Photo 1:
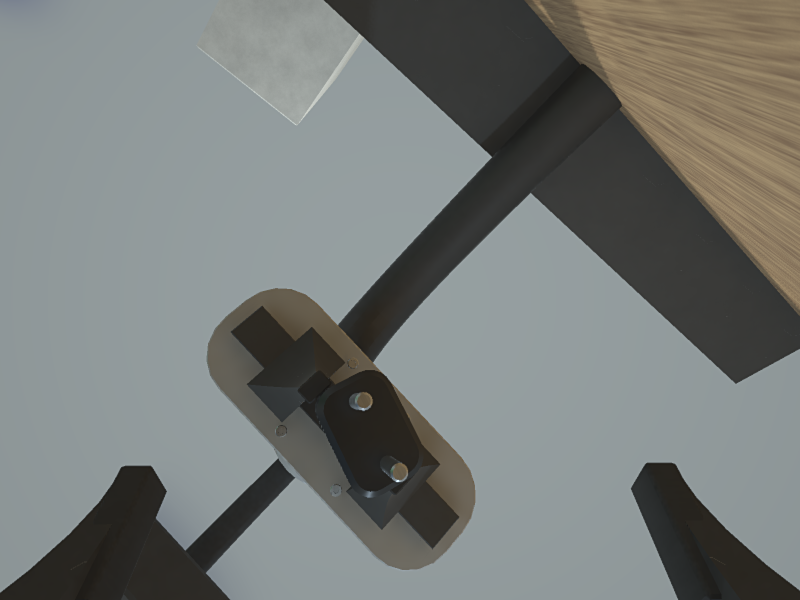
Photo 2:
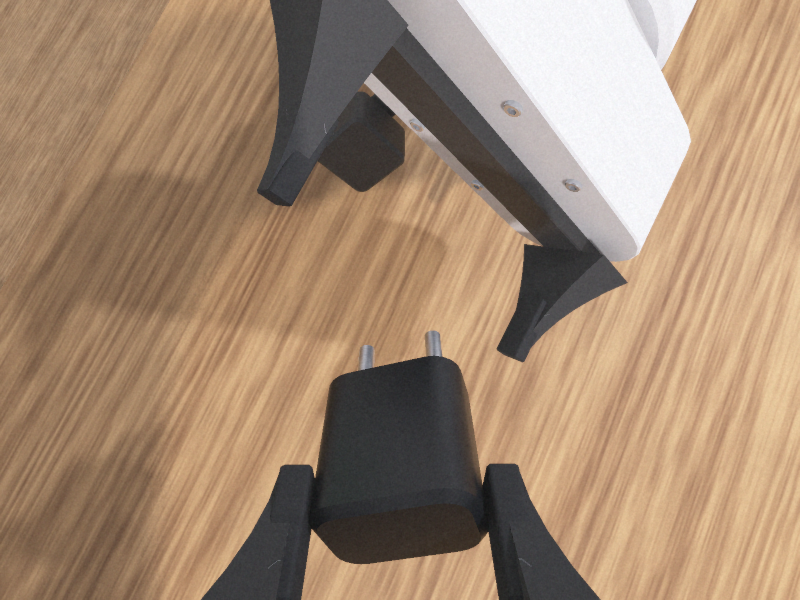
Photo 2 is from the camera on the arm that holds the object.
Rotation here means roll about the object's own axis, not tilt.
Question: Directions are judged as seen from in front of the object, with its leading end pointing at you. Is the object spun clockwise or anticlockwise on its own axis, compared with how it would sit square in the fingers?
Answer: clockwise
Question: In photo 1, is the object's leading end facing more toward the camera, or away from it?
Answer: toward
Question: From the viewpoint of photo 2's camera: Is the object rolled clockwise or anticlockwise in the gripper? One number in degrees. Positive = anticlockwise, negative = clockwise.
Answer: 16.5
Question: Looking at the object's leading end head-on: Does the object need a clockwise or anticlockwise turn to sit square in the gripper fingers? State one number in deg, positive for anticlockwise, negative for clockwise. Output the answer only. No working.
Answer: 16.5
